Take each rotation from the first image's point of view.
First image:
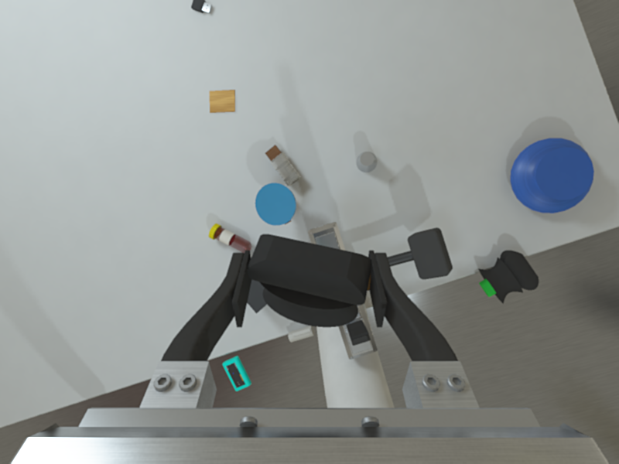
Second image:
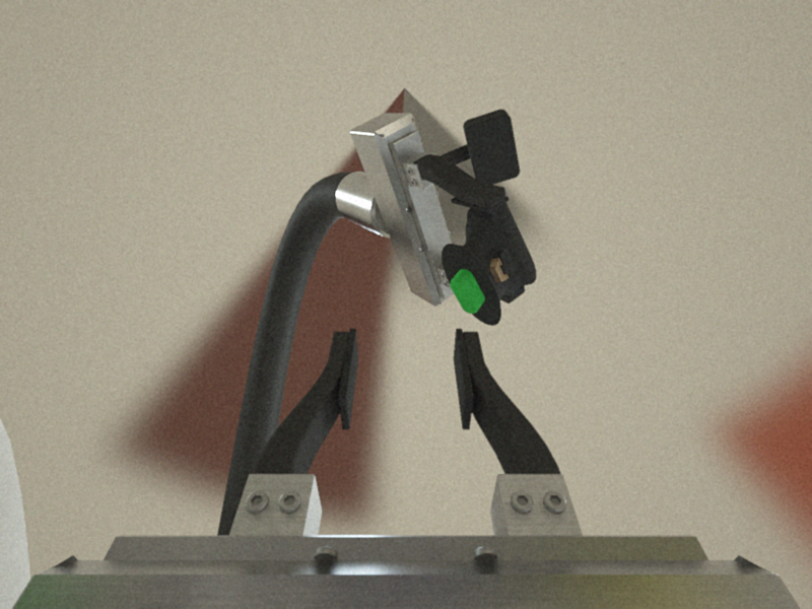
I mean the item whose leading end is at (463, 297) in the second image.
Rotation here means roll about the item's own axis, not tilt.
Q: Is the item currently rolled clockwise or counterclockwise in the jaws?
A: Clockwise
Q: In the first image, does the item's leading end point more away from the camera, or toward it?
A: Away
